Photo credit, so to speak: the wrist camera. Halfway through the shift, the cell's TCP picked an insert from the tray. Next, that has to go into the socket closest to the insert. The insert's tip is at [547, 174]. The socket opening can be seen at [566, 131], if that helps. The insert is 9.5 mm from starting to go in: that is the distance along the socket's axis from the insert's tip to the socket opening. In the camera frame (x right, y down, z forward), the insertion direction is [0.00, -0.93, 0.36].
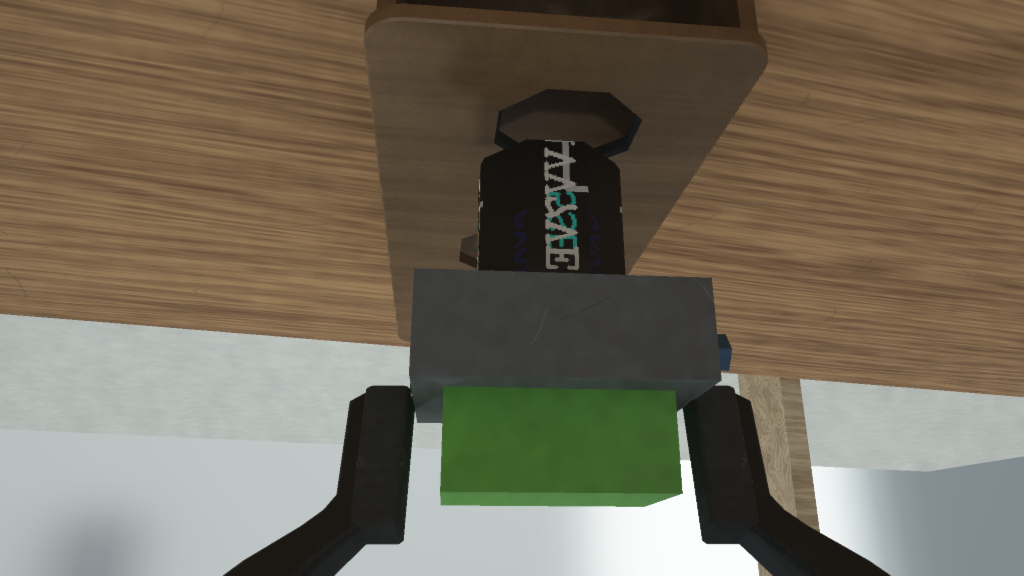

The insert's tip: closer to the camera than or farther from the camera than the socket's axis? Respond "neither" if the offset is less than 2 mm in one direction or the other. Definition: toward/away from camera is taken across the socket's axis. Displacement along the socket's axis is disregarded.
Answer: neither
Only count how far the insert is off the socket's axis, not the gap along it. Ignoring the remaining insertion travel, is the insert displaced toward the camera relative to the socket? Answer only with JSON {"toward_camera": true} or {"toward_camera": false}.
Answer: {"toward_camera": true}
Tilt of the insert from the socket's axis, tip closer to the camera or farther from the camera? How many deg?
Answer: 0 degrees
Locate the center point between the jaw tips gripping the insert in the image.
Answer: [549, 396]
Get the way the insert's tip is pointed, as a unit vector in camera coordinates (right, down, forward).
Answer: [0.00, -0.93, 0.36]
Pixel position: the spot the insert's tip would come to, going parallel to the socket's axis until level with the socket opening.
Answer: [546, 130]
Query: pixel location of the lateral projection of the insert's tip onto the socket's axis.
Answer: [567, 175]
